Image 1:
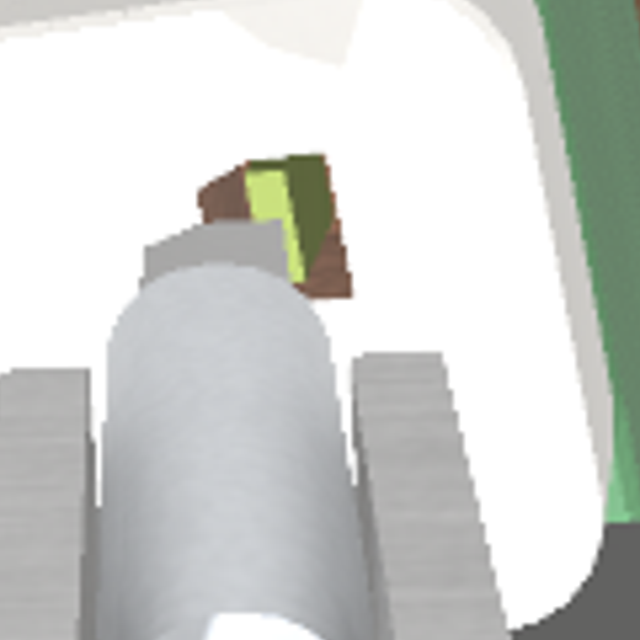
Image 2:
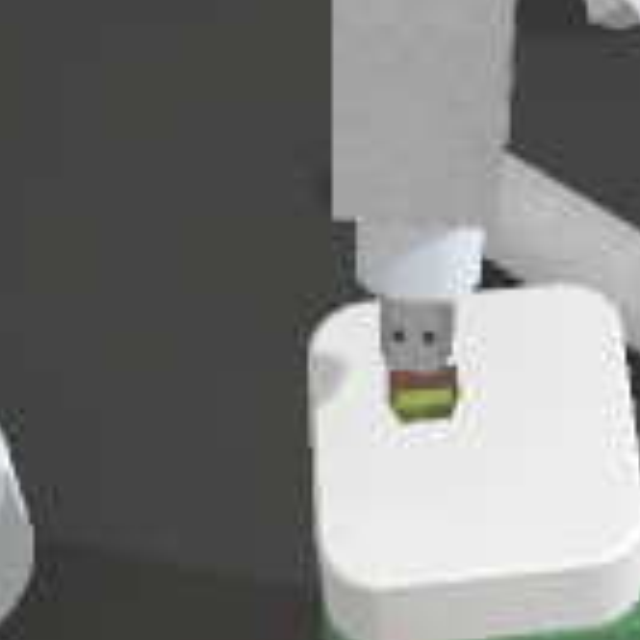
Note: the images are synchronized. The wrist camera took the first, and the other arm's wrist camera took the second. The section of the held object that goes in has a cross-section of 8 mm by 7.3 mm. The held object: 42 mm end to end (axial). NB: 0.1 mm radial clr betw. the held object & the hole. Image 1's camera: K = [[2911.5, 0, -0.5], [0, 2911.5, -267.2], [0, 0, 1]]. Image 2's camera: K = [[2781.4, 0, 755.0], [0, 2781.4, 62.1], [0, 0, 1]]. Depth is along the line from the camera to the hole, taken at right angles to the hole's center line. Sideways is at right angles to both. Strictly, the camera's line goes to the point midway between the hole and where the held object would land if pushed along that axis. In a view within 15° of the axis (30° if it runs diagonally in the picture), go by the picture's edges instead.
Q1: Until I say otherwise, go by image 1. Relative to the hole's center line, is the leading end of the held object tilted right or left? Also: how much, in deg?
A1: Left, 12 degrees
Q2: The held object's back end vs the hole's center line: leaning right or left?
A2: Right
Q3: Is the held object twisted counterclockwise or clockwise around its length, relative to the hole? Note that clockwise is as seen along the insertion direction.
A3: Clockwise
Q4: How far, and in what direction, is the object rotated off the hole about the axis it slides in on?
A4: 8 degrees clockwise
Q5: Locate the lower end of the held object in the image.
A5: [214, 294]
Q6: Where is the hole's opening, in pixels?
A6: [272, 232]
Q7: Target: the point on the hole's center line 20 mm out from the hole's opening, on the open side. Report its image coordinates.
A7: [205, 366]
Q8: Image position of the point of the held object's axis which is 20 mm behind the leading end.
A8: [225, 475]
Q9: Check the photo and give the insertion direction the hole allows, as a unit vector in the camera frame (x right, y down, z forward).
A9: [0.25, -0.16, 0.96]
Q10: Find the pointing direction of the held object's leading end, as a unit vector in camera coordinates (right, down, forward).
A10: [0.05, -0.21, 0.98]
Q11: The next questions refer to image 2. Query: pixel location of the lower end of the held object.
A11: [416, 351]
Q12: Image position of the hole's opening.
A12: [423, 394]
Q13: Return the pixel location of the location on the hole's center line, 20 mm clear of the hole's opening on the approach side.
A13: [413, 291]
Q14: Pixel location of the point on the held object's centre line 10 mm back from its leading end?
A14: [418, 285]
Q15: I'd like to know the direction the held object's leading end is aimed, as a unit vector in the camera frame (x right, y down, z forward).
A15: [-0.10, 0.80, 0.60]
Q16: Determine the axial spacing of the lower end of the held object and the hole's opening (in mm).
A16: 10.3 mm
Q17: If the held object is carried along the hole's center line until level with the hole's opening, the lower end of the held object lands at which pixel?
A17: [421, 403]
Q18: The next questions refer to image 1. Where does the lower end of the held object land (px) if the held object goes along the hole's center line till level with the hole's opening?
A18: [249, 229]
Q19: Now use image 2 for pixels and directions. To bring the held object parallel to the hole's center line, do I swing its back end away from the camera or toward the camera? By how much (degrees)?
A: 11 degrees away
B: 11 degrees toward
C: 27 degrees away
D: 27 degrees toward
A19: B
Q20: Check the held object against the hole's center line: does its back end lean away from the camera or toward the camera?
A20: Away
